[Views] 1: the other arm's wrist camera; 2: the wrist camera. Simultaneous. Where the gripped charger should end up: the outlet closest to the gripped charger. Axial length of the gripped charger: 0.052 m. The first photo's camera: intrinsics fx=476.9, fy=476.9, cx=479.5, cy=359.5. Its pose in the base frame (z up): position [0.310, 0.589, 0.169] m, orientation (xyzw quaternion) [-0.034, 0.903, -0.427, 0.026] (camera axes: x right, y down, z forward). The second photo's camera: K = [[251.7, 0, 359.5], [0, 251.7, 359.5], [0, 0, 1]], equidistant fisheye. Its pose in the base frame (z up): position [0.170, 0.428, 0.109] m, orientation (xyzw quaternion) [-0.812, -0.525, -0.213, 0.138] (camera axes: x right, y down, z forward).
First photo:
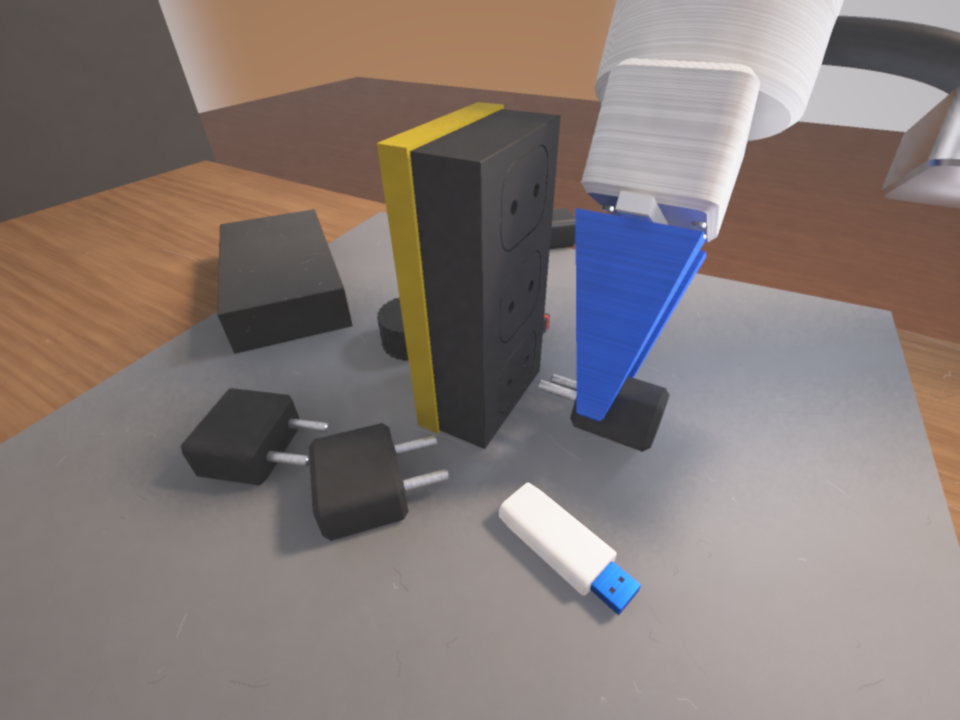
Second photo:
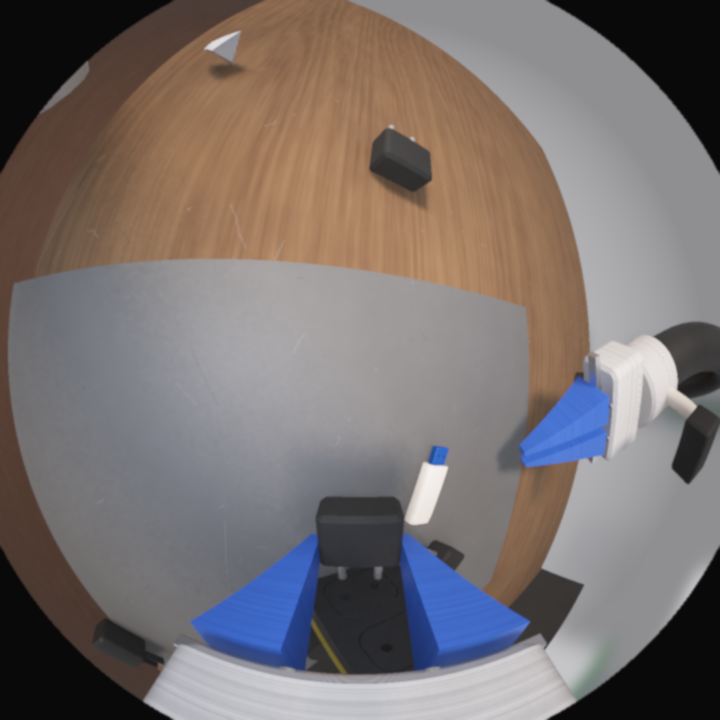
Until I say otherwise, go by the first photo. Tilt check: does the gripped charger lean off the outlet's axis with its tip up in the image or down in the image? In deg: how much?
0.0°

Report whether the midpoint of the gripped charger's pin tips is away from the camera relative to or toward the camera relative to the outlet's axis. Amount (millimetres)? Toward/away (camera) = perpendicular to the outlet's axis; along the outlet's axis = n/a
0.3 mm away

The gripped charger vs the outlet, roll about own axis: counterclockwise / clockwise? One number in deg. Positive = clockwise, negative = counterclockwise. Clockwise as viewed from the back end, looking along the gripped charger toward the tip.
29.4
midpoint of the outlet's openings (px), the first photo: (518, 371)
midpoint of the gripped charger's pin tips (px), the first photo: (545, 381)
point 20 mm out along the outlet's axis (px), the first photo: (558, 385)
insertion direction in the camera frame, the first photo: [-0.87, -0.30, 0.39]
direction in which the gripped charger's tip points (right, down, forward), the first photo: [-0.87, -0.30, 0.39]
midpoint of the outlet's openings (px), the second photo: (360, 591)
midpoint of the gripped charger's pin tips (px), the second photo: (360, 577)
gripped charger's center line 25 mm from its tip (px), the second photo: (360, 547)
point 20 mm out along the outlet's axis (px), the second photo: (360, 571)
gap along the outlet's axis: 13.9 mm
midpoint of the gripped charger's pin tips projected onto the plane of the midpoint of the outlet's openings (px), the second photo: (360, 591)
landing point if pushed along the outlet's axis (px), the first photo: (518, 371)
